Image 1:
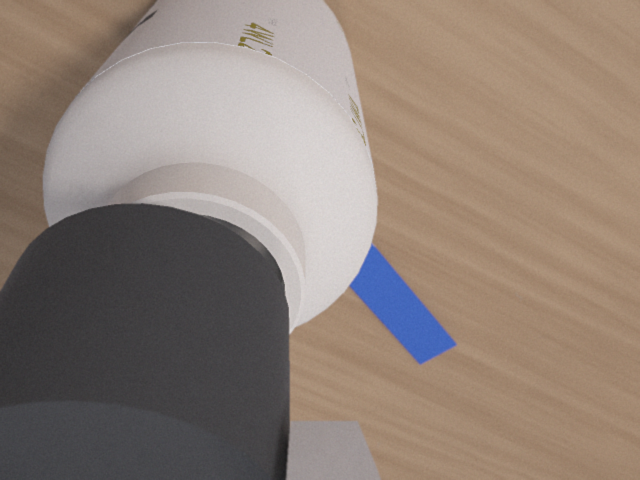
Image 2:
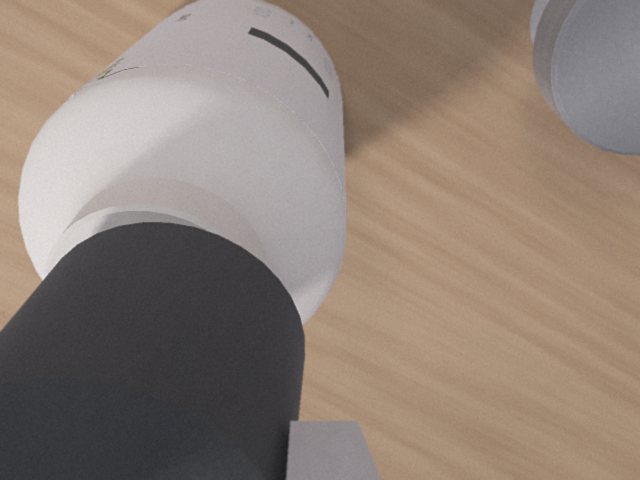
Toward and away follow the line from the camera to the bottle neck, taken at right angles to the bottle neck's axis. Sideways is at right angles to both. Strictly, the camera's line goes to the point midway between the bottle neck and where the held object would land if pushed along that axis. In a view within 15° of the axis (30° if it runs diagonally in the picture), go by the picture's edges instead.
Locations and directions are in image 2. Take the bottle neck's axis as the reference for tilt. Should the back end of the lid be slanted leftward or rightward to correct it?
It should be slanted rightward.

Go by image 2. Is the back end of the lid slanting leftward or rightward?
It slants leftward.

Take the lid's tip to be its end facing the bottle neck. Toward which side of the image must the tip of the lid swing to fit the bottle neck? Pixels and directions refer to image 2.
Left

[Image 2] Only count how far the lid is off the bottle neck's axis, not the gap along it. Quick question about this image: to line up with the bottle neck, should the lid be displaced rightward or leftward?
It should be displaced leftward.
